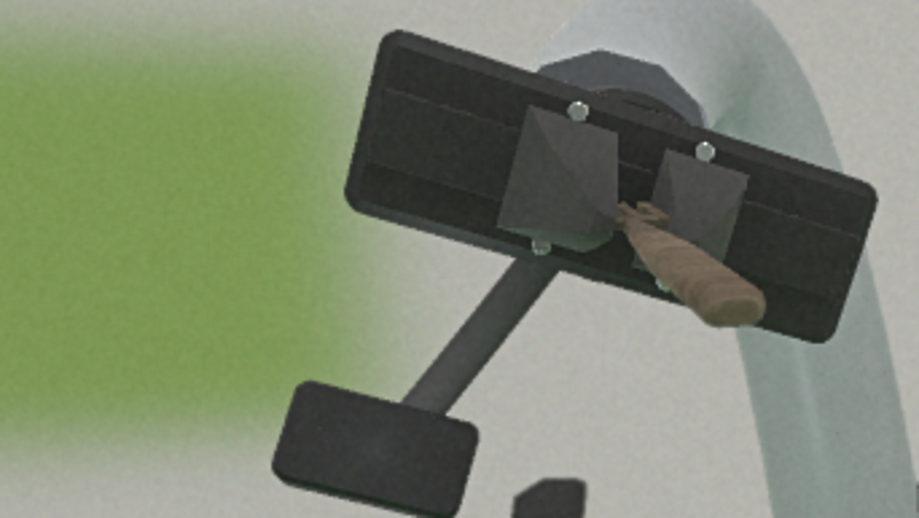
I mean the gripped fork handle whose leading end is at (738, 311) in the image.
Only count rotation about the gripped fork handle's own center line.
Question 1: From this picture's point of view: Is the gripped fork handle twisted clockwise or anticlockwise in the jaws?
anticlockwise

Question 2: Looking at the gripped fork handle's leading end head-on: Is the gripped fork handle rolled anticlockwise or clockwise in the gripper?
anticlockwise

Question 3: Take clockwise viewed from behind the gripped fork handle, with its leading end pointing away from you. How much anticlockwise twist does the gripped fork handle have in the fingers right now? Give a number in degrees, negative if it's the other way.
-19.3

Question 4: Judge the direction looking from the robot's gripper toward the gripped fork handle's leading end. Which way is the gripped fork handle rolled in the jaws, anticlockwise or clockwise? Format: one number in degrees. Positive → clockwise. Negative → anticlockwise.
19.3

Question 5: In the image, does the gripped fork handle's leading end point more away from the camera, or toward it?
toward
